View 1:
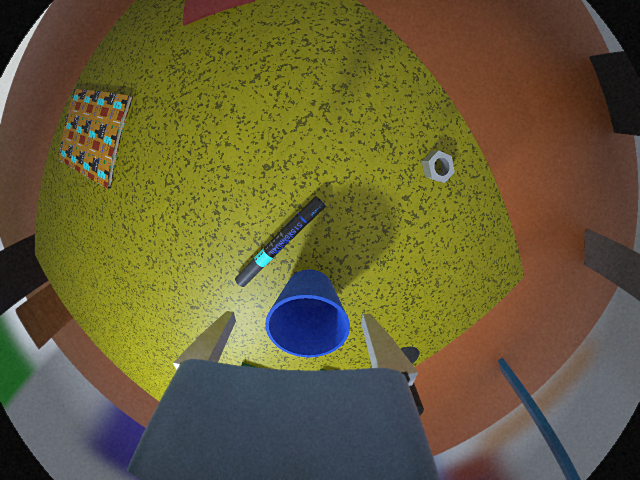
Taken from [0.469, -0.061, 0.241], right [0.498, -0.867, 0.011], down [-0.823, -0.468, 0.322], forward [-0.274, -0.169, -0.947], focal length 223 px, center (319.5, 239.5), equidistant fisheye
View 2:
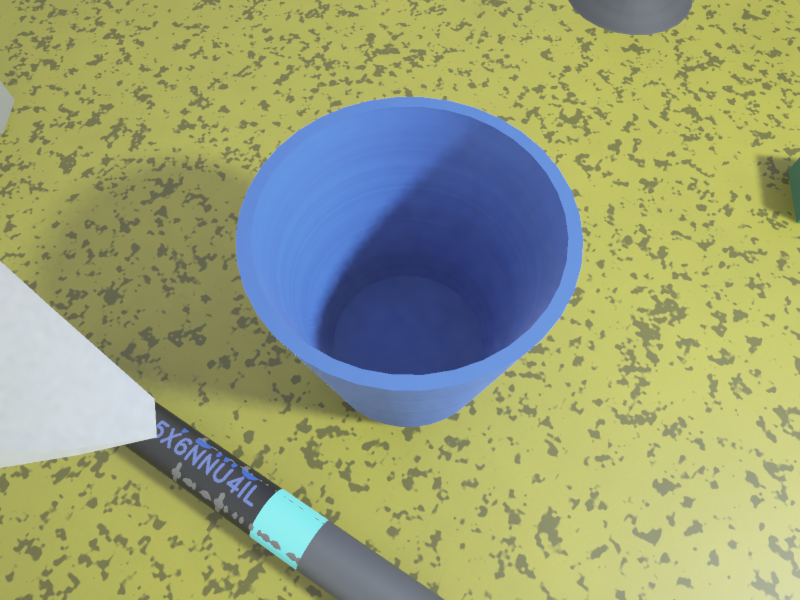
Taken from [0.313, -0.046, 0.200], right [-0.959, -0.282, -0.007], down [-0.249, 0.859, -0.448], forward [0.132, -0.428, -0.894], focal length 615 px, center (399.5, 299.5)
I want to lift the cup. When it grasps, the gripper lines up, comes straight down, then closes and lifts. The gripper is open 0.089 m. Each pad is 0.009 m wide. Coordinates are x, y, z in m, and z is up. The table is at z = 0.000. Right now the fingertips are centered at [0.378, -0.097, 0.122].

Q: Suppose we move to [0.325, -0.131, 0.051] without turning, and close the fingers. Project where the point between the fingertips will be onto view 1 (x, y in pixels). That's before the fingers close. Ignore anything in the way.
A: [307, 322]

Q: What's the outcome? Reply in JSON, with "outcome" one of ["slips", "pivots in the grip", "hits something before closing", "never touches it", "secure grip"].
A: {"outcome": "secure grip"}

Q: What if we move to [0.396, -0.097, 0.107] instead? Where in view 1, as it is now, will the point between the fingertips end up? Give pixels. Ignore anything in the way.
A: [310, 288]

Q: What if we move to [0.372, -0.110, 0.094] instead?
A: [310, 308]

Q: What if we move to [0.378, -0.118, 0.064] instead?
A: [321, 288]

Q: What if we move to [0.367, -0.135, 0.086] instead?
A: [333, 318]
